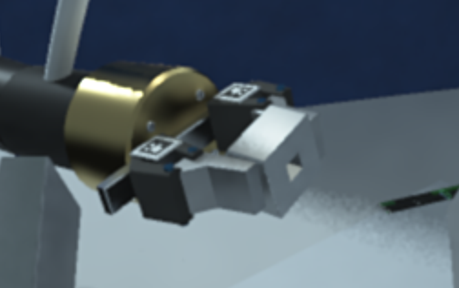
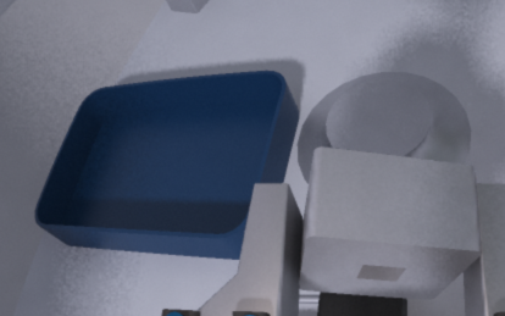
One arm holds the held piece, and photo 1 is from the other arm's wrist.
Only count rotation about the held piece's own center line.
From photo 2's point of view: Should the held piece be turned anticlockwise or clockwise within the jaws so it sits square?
Anticlockwise

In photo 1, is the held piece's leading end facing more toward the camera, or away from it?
Toward
